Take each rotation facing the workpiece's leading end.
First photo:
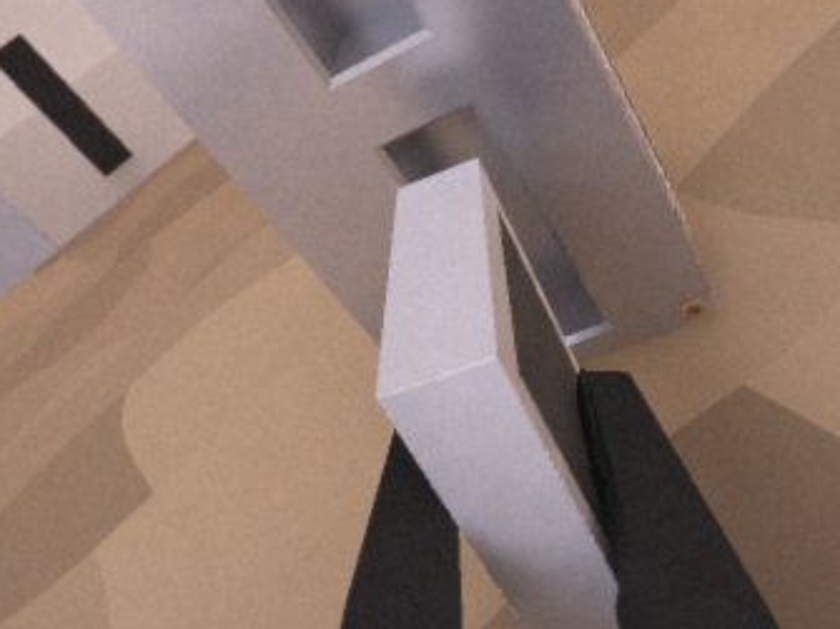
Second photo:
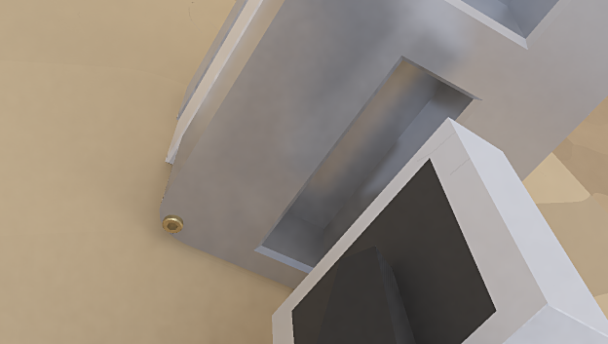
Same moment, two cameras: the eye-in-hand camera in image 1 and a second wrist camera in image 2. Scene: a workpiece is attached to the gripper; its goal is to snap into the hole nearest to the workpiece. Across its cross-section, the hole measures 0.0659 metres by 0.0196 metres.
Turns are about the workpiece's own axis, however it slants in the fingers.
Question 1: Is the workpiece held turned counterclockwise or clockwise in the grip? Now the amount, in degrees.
Clockwise, 24 degrees
